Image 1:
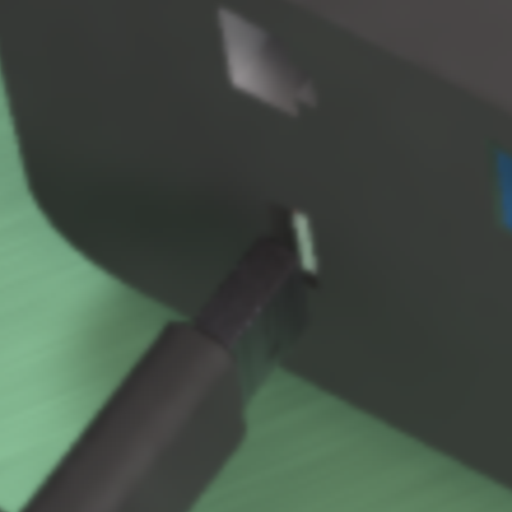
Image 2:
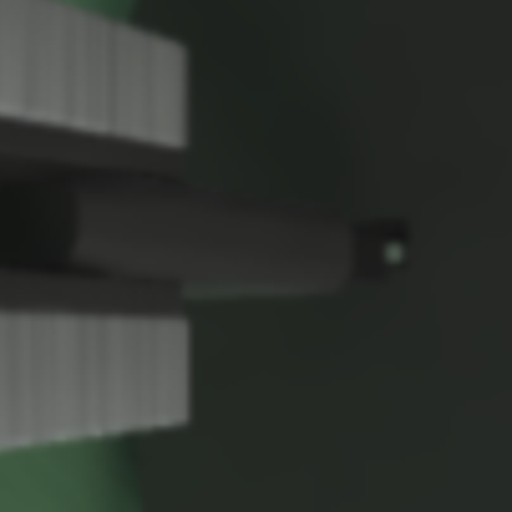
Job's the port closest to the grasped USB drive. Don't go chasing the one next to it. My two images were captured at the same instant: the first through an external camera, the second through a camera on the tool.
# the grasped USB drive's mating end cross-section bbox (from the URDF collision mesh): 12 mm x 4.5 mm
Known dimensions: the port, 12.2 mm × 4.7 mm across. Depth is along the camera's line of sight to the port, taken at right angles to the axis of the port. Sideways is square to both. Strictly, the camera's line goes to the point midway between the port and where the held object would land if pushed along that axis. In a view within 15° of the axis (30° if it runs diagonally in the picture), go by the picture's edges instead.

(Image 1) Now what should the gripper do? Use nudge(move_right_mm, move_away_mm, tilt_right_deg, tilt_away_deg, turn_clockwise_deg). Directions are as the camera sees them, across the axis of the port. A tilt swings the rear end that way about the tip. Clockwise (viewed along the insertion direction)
nudge(-1.5, 0.4, 0, 0, -2)
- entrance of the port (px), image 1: (291, 244)
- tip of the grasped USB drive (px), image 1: (286, 278)
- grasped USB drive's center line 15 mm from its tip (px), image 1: (190, 402)
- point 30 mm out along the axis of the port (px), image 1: (97, 495)
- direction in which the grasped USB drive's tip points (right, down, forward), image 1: [0.53, -0.68, 0.51]
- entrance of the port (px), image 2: (349, 247)
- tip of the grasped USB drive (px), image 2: (331, 261)
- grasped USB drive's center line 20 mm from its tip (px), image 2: (215, 248)
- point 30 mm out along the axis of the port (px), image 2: (168, 224)
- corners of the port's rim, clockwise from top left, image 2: (292, 227), (406, 216), (409, 267), (294, 277)
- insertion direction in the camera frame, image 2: [0.47, -0.10, 0.88]
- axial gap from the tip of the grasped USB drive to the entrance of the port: 0.003 m
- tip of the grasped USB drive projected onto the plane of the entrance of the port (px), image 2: (347, 263)
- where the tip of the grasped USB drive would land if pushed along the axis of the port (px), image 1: (306, 253)
